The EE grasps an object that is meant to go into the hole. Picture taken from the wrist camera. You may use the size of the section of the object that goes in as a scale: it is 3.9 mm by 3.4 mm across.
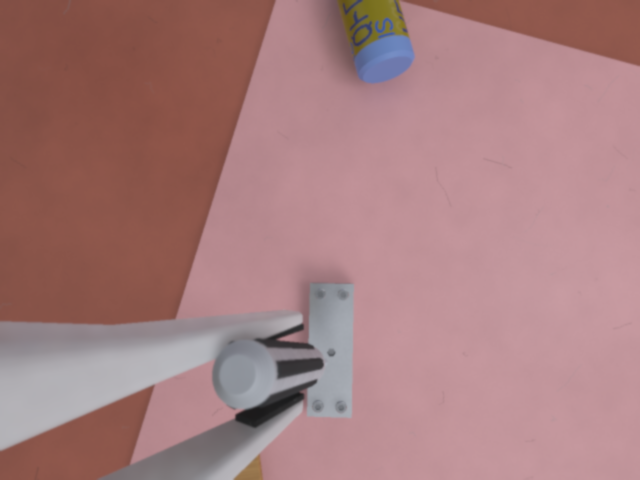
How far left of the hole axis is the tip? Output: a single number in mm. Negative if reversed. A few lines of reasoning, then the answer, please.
Tip at (323, 362), hole at (331, 352)
Gap along the axis ≈ 28.5 mm
Pushed straight in, it lands at (324, 348)
Its miss has a component of 6.6 px left
Scale that way ≈ 1.94 px/mm
Offset = 6.6 / 1.94 = 3.4 mm
Final answer: 3.4
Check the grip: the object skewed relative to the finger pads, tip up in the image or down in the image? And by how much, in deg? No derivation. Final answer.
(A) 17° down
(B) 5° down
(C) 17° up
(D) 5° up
A
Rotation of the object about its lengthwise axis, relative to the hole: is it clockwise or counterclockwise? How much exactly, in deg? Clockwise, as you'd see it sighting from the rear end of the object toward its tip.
Can't tell exactly from this view: somewhere between 11° clockwise and 20° counterclockwise. A closer look or another angle would help.
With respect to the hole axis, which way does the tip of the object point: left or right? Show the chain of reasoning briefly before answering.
Tip at (323, 362)
50 mm back along its center line: (298, 365)
If it were straight, that would be at (321, 400)
The difference has a component of 23.4 px left
At about 3.08 px/mm, that's 23.4 / 3.08 = 7.6 mm
Its rear end leans asin(7.6 / 50) = 9° that way, so its tip points right
Final answer: Right
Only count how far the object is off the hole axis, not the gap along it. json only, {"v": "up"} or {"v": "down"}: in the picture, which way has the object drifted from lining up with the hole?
{"v": "up"}
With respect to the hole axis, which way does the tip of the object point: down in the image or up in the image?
Down
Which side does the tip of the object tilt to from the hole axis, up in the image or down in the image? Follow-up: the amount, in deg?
Down, 12°
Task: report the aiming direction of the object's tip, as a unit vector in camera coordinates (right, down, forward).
[0.18, 0.26, 0.95]
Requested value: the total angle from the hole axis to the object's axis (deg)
15°
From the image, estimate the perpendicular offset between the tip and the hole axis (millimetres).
4.0 mm
